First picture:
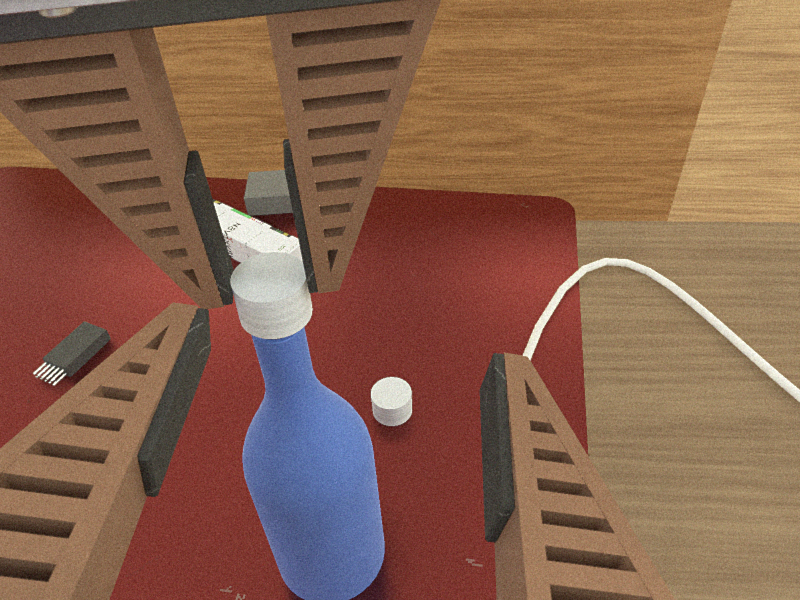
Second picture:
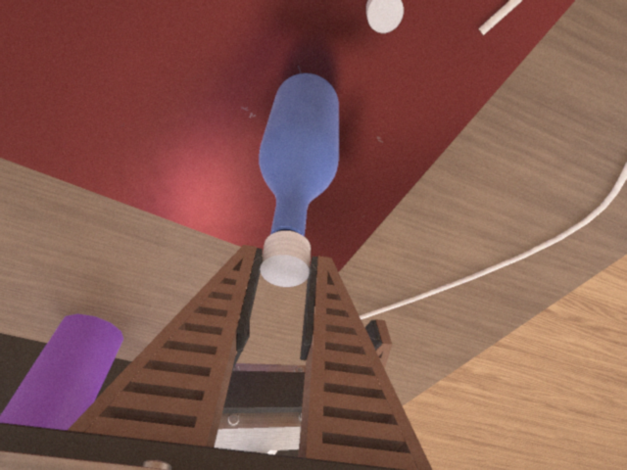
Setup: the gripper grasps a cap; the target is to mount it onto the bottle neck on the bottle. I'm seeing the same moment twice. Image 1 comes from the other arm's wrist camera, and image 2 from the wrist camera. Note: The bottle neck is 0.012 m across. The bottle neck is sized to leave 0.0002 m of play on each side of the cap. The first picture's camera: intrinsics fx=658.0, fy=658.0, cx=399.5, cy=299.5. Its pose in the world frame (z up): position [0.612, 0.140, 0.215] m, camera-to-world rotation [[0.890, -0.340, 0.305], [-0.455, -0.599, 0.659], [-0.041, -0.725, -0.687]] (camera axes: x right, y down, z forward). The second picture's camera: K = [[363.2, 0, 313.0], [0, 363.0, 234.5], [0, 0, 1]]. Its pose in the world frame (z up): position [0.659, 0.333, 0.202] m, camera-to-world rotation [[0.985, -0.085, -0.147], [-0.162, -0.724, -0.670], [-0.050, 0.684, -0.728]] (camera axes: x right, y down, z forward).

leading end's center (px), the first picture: (276,313)
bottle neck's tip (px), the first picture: (276,323)
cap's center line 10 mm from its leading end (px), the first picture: (269,280)
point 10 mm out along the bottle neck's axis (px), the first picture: (268,291)
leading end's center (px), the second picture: (287,247)
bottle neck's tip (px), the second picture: (286,239)
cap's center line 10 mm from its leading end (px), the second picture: (285,268)
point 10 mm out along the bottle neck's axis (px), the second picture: (283,259)
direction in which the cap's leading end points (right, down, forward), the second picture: [0.03, -0.69, 0.72]
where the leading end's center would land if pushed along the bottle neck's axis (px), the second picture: (288,240)
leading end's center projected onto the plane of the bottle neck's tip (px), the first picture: (279,324)

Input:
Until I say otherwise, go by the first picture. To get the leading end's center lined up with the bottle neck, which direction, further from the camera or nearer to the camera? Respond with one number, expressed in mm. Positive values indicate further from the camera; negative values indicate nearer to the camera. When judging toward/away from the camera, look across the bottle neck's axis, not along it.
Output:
0

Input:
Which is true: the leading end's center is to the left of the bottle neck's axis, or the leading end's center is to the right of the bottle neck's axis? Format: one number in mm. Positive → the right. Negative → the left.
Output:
1

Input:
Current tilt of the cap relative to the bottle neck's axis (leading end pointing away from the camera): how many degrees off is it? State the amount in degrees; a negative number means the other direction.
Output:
1
